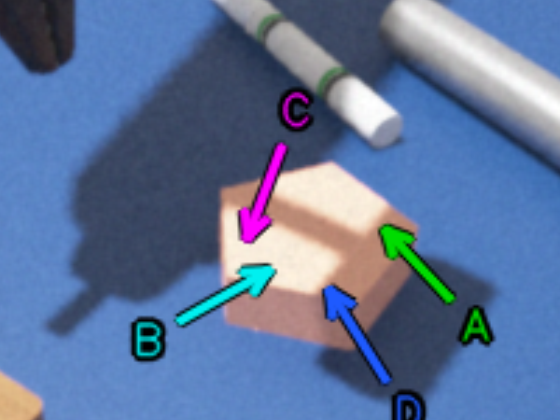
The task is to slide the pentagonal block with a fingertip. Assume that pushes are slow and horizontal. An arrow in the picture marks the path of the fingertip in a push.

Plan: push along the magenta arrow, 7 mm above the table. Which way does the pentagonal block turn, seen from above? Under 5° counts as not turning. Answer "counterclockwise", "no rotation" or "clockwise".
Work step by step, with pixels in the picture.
The push goes from (281, 147) to (247, 237).
In the picture, it goes mostly down.
The center of mass is at (308, 253). Projected to the push's height, it's at (308, 262).
The push's line passes left of the center of mass.
Pushing down, left of the center of mass, turns it counterclockwise.
Answer: counterclockwise
